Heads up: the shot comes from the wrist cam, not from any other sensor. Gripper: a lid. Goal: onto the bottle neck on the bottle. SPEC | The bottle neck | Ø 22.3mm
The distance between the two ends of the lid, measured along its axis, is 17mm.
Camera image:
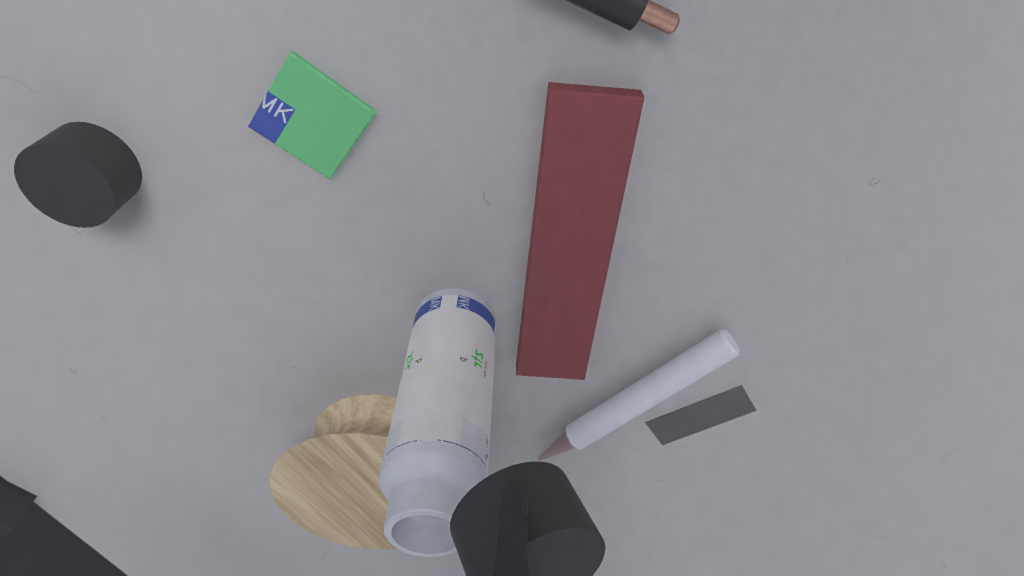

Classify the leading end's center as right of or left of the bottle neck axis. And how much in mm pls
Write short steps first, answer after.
Leading end at (510, 506), bottle neck at (426, 535)
Gap along the axis ≈ 12.0 mm
Pushed straight on, it lands at (511, 460)
Its miss has a component of 78.2 px right
Scale that way ≈ 4.05 px/mm
Offset = 78.2 / 4.05 = 19.3 mm
Answer: 19.3 mm right
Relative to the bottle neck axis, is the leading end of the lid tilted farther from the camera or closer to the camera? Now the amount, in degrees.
4 degrees farther
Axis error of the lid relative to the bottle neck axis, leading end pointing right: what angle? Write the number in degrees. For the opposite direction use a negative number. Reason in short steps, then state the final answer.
Leading end at (510, 506)
10 mm back along its center line: (528, 545)
If it were straight, that would be at (509, 550)
The difference has a component of 19.1 px right
At about 4.9 px/mm, that's 19.1 / 4.9 = 3.9 mm
Its rear end leans asin(3.9 / 10) = 23° that way, so its leading end points left
Answer: -23
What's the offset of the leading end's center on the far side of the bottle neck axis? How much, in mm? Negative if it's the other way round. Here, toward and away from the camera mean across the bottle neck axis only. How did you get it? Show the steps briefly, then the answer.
Leading end at (510, 506), bottle neck at (426, 535)
Gap along the axis ≈ 12.0 mm
Pushed straight on, it lands at (511, 460)
Its miss has a component of 79.9 px closer to the camera
Scale that way ≈ 2.39 px/mm
Offset = 79.9 / 2.39 = 33.4 mm
Answer: -33.4
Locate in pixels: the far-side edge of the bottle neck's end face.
(425, 556)
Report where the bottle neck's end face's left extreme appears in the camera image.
(385, 532)
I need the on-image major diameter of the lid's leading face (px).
129
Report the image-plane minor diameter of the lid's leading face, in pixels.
72
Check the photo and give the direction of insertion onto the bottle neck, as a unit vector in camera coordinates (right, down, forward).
[0.02, -0.60, 0.80]
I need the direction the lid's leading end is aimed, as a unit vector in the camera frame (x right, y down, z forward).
[-0.38, -0.53, 0.76]
